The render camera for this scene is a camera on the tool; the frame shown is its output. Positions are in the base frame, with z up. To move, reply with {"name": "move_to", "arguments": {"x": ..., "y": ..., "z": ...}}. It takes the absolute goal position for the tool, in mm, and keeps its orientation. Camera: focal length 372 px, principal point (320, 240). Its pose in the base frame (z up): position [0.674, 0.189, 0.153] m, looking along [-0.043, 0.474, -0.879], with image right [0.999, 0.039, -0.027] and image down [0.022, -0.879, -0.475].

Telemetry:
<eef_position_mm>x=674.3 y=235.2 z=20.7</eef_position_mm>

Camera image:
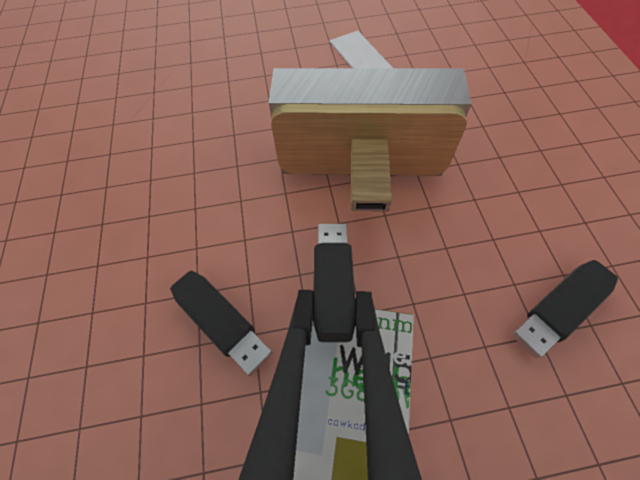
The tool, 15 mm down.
{"name": "move_to", "arguments": {"x": 674.3, "y": 235.2, "z": 5.7}}

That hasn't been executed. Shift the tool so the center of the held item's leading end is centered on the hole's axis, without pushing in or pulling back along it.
{"name": "move_to", "arguments": {"x": 689.8, "y": 235.2, "z": 31.2}}
